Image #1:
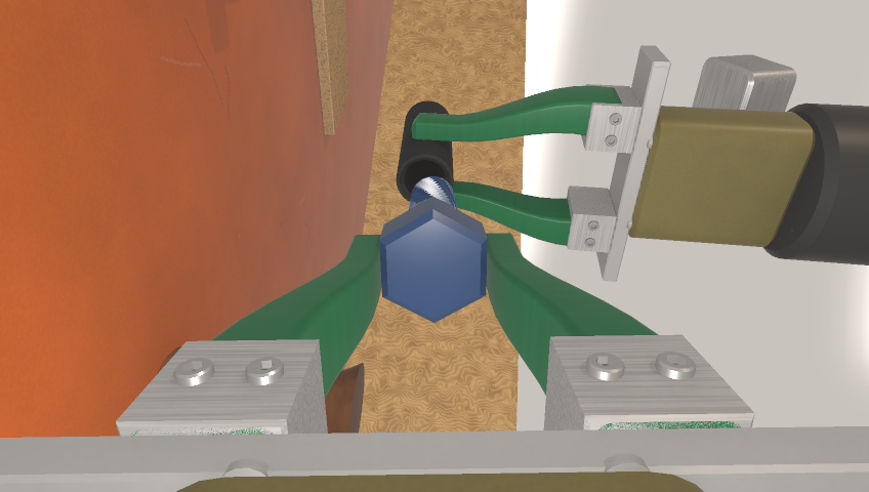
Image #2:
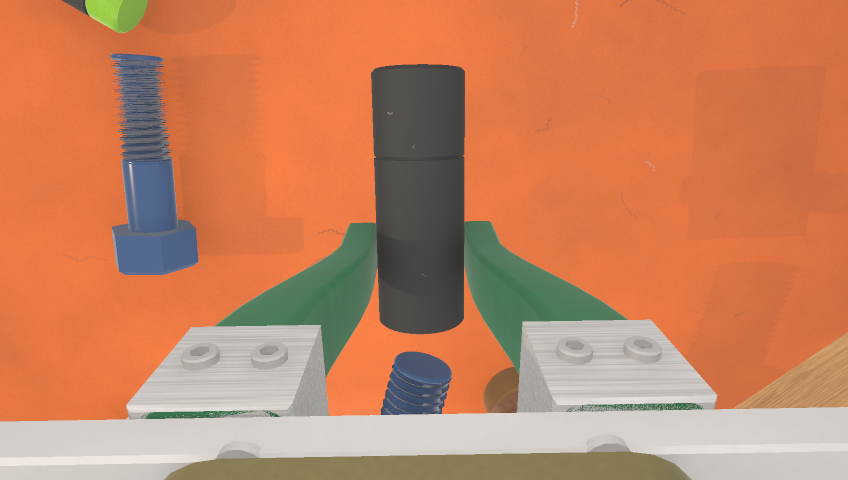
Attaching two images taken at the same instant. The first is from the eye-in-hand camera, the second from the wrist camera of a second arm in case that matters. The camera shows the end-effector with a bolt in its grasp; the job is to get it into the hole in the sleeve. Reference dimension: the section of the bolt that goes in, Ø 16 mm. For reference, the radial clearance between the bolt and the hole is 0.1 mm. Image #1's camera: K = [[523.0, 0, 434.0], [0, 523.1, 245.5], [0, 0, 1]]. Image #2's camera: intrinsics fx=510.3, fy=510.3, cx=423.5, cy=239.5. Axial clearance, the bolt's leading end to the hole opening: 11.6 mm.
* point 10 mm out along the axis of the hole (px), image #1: (424, 193)
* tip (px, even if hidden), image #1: (432, 196)
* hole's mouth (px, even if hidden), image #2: (421, 318)
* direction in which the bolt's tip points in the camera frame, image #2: [0.24, -0.95, -0.20]
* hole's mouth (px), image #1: (424, 181)
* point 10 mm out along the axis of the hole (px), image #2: (422, 353)
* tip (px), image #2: (423, 364)
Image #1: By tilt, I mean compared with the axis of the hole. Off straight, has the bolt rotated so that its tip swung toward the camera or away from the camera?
Away from the camera
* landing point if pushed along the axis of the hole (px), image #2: (423, 322)
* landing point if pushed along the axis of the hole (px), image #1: (433, 182)
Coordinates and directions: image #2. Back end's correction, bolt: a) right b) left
a
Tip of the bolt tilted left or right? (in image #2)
Right
